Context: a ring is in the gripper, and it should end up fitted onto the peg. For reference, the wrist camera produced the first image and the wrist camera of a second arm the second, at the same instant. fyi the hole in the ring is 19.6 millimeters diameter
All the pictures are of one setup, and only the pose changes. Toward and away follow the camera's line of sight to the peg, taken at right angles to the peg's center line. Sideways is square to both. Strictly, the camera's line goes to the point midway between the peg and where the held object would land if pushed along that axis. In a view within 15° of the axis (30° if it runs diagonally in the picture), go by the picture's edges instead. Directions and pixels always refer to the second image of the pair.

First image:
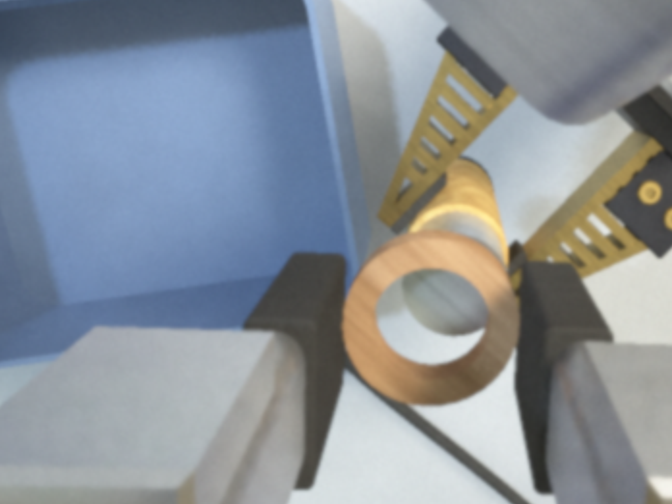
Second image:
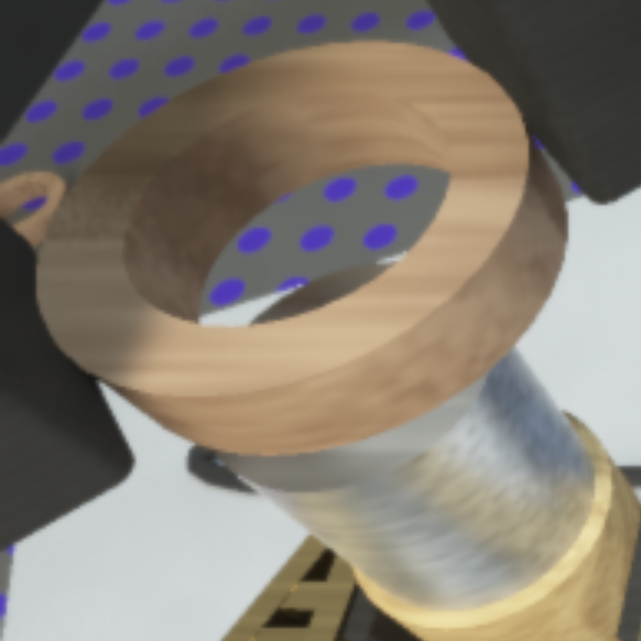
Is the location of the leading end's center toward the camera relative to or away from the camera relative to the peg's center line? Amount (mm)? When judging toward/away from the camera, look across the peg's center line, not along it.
Away, 2.9 mm
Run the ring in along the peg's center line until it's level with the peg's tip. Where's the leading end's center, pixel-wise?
x=386, y=311

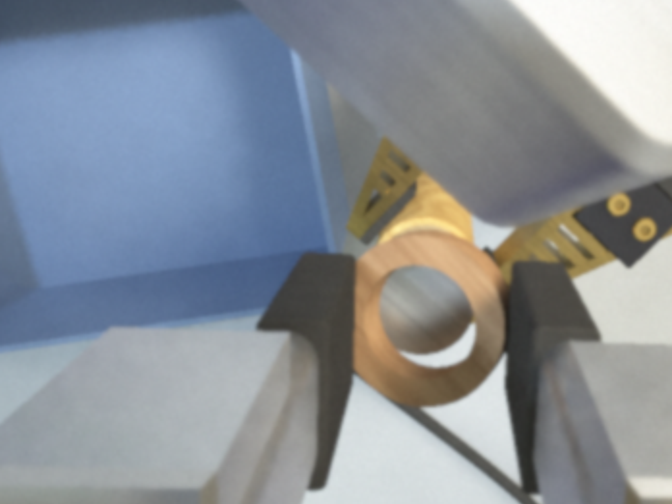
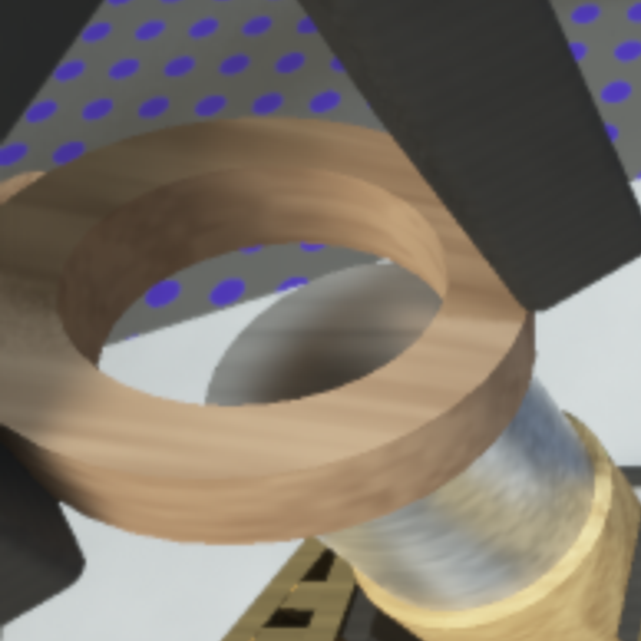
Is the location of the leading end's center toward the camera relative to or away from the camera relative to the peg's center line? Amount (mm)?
Toward, 0.6 mm
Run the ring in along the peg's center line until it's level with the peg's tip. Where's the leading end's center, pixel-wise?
x=330, y=392

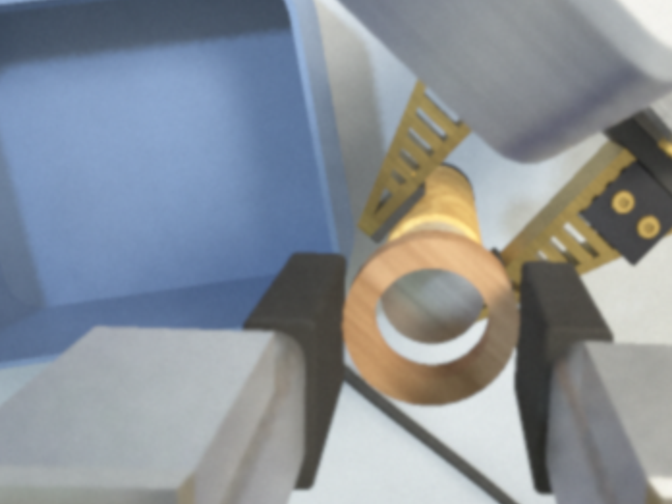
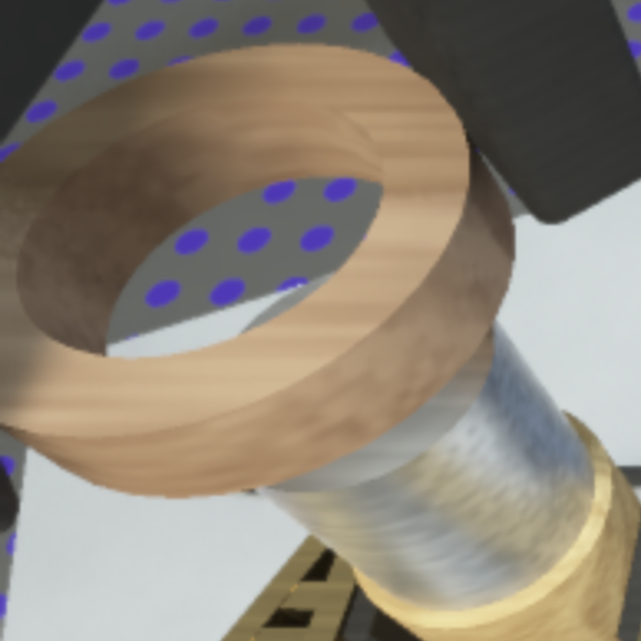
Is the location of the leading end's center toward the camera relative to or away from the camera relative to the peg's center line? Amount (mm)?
Toward, 0.1 mm
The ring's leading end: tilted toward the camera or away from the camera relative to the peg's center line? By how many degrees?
0°
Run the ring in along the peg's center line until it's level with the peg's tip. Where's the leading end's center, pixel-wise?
x=351, y=370

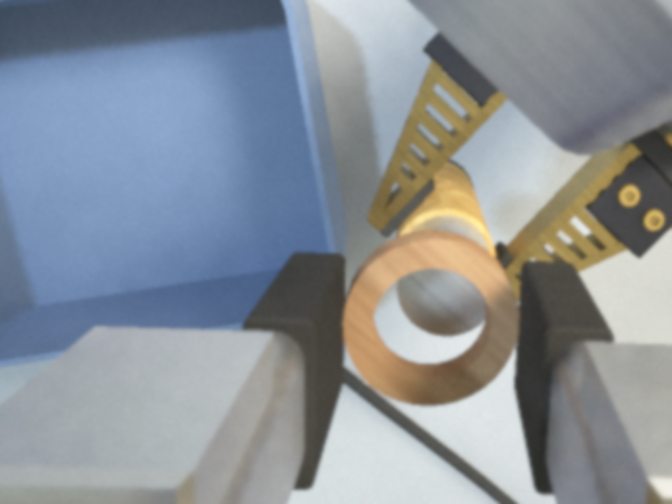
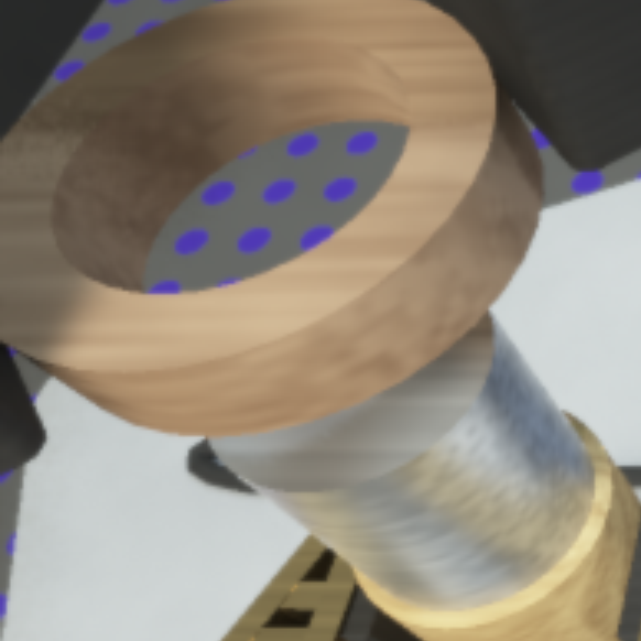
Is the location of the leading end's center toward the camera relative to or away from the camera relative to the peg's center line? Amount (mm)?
Away, 0.3 mm
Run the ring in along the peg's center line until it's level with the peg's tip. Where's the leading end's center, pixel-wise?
x=396, y=336
